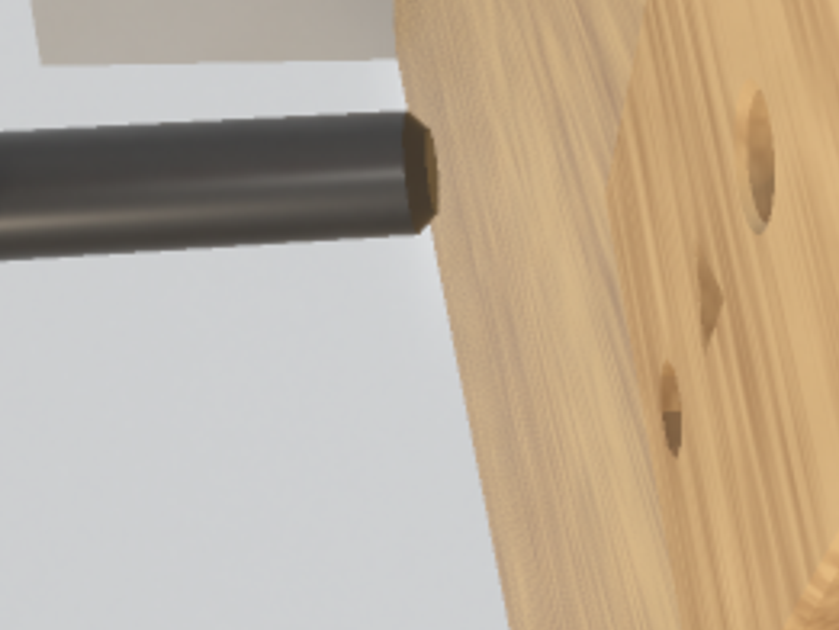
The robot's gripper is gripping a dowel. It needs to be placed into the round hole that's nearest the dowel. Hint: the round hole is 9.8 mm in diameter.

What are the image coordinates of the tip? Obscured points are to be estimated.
(432, 171)
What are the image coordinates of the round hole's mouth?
(753, 157)
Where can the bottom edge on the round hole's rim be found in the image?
(757, 224)
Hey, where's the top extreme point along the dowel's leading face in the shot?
(428, 128)
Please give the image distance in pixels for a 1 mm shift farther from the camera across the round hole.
3.5
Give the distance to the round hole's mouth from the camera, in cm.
13.4 cm
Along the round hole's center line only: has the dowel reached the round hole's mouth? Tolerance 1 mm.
No
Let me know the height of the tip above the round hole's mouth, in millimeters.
23
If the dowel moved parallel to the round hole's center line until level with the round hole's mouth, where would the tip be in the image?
(764, 158)
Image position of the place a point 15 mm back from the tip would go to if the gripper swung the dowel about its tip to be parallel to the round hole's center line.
(186, 181)
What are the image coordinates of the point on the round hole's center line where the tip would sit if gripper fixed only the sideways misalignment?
(428, 170)
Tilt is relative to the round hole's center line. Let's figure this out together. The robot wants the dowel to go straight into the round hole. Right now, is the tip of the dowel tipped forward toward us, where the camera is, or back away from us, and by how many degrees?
Forward toward us, 12 degrees.
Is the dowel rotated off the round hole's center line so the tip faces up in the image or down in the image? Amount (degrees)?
1 deg up
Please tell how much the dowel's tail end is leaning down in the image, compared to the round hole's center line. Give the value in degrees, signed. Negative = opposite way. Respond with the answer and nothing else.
1
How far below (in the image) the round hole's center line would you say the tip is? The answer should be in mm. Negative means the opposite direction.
0
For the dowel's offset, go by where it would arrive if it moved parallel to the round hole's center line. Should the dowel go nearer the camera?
No
